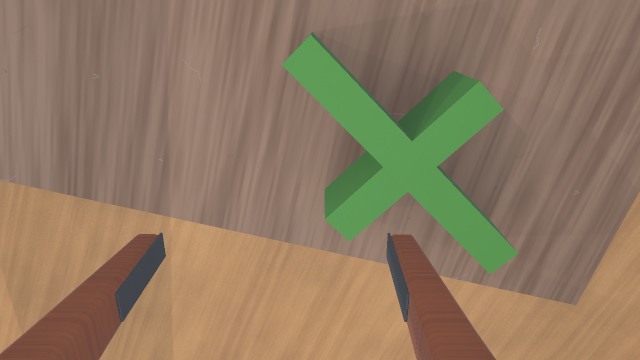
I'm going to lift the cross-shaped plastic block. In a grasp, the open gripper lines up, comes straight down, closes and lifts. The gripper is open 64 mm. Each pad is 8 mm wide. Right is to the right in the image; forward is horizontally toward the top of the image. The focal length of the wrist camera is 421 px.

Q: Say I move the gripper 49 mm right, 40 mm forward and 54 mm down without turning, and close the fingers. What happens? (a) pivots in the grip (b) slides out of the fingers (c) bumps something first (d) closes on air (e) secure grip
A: c

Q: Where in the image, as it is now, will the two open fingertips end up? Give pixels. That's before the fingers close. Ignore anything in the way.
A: [331, 77] and [502, 77]
